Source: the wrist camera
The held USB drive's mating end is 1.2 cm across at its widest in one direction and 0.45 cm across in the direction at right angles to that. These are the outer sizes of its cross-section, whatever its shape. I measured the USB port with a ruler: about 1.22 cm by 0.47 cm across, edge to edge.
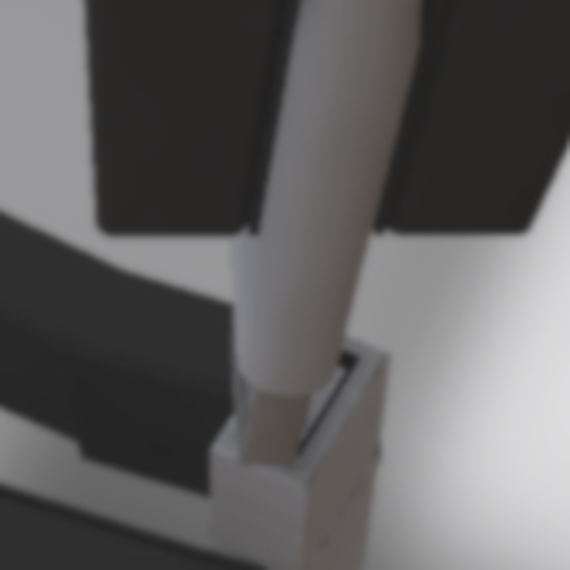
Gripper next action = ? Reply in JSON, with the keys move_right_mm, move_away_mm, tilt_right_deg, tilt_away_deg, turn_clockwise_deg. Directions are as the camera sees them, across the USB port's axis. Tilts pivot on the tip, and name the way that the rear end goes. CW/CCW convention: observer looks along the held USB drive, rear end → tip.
{"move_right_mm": 3.2, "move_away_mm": 3.0, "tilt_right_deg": -5, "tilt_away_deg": 2, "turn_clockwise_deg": 30}
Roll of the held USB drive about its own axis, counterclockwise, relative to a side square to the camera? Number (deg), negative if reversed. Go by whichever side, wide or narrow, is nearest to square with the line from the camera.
13
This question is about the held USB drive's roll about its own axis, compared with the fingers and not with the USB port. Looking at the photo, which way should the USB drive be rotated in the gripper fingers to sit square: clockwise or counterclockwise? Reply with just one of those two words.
counterclockwise
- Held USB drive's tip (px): [262, 402]
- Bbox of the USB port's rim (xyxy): [241, 335, 362, 463]
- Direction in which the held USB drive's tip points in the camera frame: [0.00, 0.65, 0.76]
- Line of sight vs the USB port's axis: 38°
